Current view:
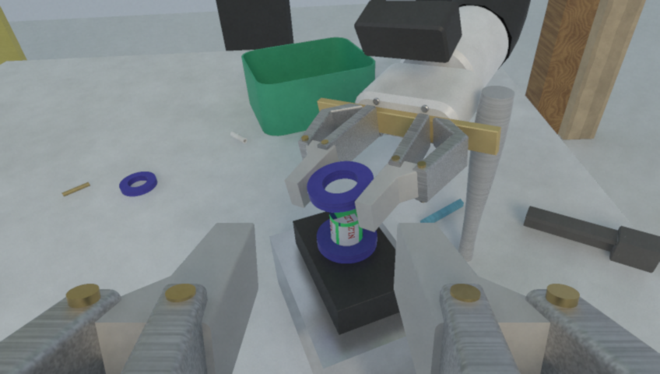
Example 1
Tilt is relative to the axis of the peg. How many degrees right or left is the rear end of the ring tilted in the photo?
7° left.
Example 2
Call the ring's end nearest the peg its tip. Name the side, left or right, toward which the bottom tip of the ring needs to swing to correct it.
left
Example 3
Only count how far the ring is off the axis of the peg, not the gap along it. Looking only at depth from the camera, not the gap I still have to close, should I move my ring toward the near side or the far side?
Toward the far side.
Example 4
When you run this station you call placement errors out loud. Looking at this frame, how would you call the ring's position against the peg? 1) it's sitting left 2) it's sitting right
1
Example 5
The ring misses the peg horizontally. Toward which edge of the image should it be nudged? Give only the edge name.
right
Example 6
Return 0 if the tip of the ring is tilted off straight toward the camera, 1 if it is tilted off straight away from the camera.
1
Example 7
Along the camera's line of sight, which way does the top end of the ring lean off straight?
Toward the camera
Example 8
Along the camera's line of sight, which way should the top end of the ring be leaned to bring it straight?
Away from the camera
